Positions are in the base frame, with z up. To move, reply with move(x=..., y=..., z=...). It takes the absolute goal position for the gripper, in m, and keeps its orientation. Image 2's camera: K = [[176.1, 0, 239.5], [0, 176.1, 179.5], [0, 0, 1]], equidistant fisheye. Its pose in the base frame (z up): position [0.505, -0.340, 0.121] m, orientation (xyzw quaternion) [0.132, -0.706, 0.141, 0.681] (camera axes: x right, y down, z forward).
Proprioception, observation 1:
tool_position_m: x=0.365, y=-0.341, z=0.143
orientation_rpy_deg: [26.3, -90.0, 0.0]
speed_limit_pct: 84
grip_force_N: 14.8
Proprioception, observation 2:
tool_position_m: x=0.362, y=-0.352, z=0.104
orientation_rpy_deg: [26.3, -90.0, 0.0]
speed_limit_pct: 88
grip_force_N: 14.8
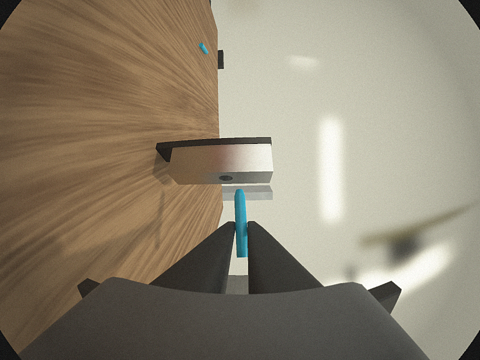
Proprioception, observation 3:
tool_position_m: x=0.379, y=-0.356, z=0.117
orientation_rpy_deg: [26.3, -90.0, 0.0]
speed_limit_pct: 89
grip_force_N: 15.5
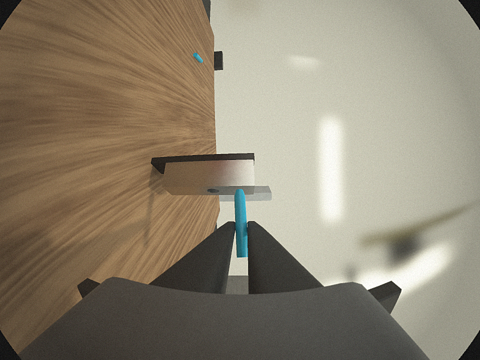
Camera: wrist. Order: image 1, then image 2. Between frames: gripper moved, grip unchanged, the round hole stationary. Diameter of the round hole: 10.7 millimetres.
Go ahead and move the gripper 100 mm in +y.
move(x=0.379, y=-0.256, z=0.117)
